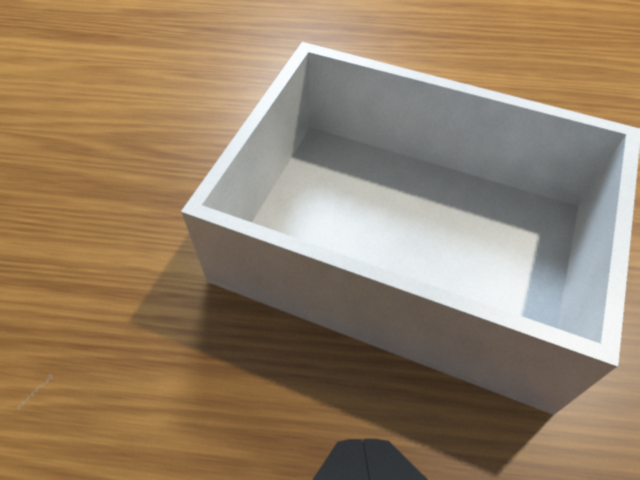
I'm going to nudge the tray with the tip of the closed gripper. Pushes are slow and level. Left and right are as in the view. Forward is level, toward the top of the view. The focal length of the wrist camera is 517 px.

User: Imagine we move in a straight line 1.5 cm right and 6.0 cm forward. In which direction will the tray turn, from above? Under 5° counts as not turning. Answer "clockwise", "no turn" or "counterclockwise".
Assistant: no turn

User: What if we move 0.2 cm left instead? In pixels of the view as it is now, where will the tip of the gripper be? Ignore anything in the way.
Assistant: (354, 446)
